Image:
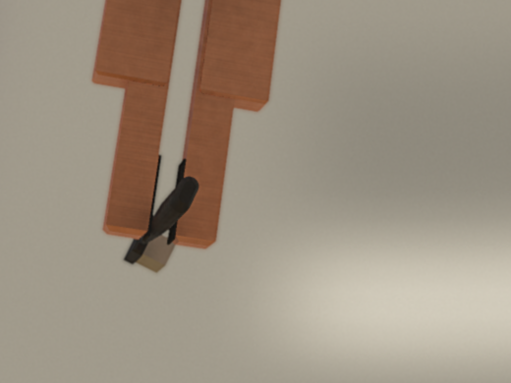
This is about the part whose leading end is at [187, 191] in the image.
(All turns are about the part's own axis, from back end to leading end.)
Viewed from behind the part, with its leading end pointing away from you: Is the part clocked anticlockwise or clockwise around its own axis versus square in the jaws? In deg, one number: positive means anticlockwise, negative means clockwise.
+18.0
